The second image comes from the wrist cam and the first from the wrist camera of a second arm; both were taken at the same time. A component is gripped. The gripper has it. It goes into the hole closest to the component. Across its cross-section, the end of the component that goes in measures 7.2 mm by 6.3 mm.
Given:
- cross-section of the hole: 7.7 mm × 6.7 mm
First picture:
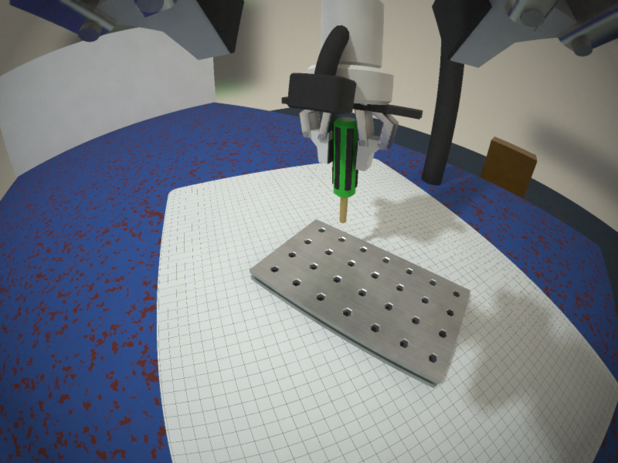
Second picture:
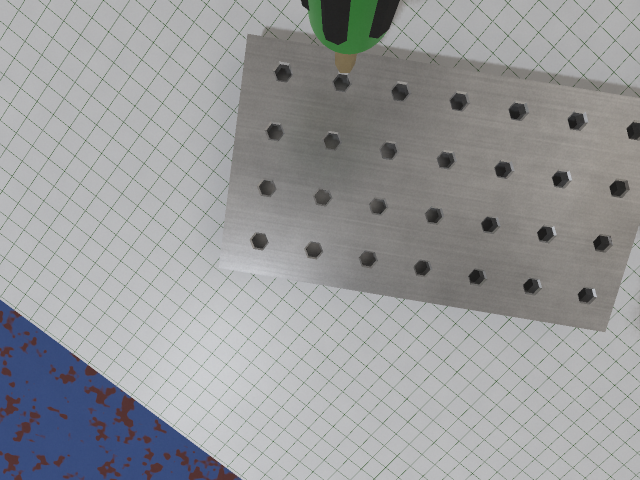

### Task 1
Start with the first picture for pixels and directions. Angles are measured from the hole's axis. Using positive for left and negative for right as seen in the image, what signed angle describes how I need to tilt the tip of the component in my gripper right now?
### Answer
3°

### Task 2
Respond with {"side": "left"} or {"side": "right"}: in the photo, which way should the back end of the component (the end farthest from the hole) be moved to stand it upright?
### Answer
{"side": "right"}

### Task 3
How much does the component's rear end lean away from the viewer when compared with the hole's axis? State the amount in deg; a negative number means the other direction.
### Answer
-2

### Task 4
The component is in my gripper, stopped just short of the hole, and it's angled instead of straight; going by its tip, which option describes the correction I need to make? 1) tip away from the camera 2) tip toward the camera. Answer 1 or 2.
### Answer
2

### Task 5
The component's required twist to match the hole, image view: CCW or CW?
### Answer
CW

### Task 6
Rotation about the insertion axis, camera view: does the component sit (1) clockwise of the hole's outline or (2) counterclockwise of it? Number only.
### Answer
2

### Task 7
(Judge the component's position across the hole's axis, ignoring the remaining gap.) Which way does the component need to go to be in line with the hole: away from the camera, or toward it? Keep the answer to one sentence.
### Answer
It needs to go away from the camera.

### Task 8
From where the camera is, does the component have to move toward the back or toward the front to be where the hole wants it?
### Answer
back
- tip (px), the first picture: (342, 221)
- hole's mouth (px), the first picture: (342, 239)
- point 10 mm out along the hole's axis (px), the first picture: (343, 232)
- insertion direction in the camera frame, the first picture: [-0.02, 0.79, 0.61]
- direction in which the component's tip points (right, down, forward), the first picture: [0.04, 0.78, 0.63]
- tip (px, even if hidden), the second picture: (345, 64)
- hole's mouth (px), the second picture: (341, 81)
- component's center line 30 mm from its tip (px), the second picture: (349, 18)
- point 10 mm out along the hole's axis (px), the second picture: (343, 72)
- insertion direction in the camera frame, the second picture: [0.02, -0.13, 0.99]
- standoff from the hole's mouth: 25 mm
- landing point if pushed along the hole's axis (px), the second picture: (340, 89)
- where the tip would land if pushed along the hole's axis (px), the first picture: (340, 240)

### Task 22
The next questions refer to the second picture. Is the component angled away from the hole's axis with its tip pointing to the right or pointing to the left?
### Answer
right

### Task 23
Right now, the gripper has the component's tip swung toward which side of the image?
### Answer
Right
